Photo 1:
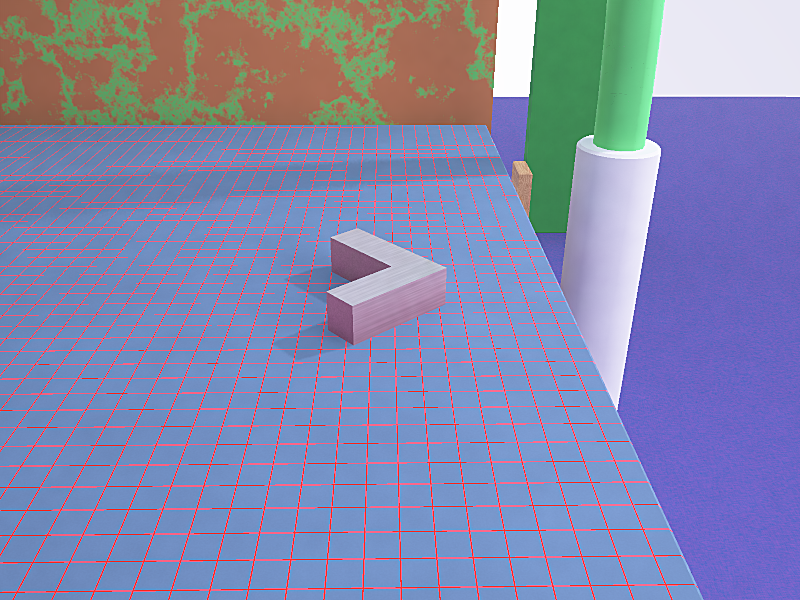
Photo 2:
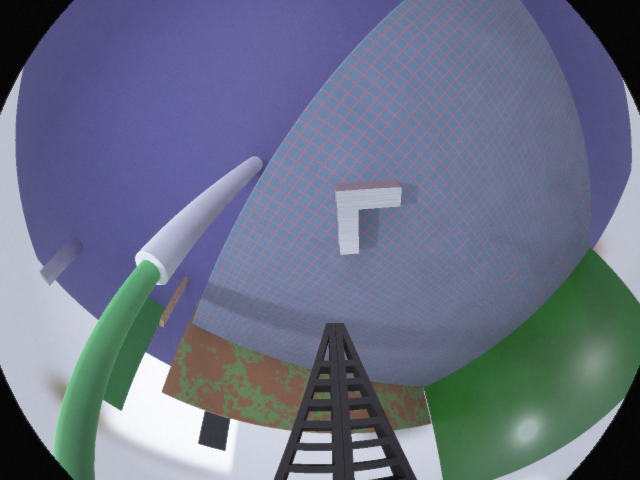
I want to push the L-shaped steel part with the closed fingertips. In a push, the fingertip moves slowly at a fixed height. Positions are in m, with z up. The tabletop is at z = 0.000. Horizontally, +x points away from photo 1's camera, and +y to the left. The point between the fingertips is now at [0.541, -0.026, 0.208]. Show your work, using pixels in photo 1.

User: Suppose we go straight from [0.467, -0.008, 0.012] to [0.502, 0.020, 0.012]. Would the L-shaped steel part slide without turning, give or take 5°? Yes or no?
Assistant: Center of mass: [381, 282]
Path: [426, 329] to [383, 302]
Looking along the push, its line passes 0.016 m left of the center of mass.
Pushing on the left turns it clockwise.
Answer: No
